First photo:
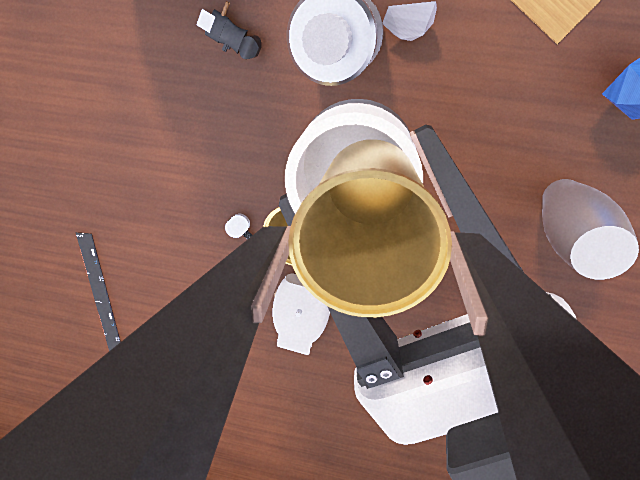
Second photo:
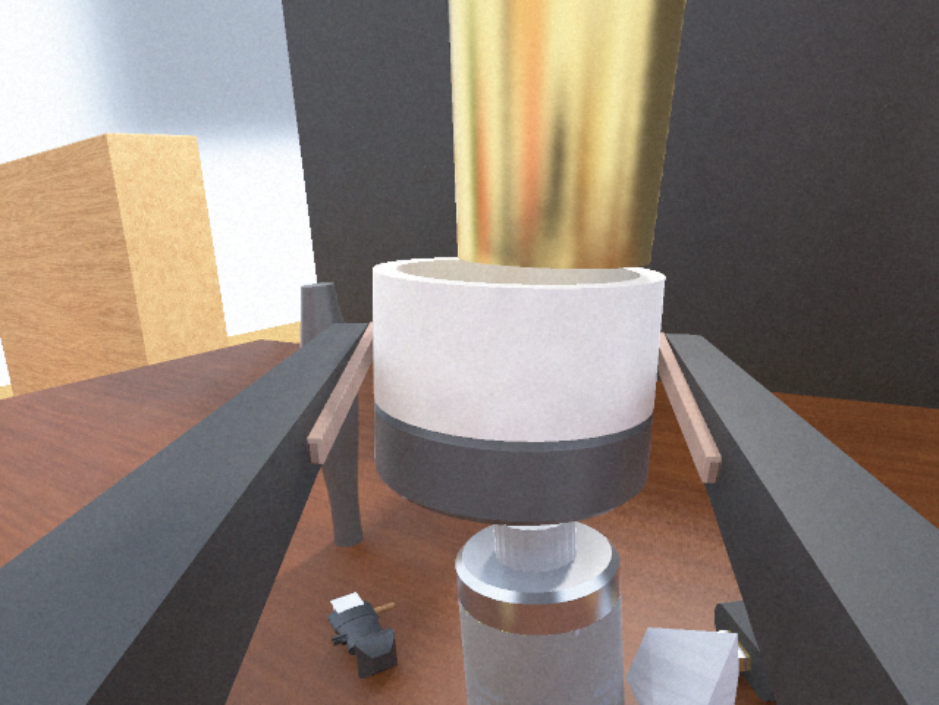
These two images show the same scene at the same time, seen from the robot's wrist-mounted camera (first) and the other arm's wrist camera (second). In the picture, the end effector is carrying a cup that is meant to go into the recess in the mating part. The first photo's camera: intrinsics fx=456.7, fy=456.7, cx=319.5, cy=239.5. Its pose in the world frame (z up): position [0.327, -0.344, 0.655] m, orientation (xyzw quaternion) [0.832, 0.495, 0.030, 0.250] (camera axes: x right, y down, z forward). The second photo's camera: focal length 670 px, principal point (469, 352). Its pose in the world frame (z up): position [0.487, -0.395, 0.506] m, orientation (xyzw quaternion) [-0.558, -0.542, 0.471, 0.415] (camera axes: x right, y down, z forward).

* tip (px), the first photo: (370, 184)
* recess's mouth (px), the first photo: (352, 183)
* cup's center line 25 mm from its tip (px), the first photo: (369, 208)
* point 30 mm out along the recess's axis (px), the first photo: (348, 211)
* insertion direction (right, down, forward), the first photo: [0.11, -0.41, 0.90]
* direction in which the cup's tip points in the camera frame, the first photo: [0.11, -0.41, 0.90]
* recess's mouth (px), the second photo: (516, 269)
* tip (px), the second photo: (552, 259)
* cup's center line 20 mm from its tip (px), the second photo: (558, 138)
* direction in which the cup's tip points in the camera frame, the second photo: [-0.02, 0.97, 0.22]
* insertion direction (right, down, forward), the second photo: [-0.02, 0.97, 0.22]
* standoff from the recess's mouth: 0.0023 m
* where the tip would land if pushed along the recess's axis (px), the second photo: (551, 272)
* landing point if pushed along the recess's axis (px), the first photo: (370, 182)
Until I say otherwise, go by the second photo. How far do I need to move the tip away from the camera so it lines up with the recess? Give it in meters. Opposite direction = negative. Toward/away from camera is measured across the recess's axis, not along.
0.0026
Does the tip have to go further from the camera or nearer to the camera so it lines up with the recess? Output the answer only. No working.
further
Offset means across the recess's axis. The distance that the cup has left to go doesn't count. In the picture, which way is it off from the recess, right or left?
right
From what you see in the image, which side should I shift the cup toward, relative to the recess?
The left
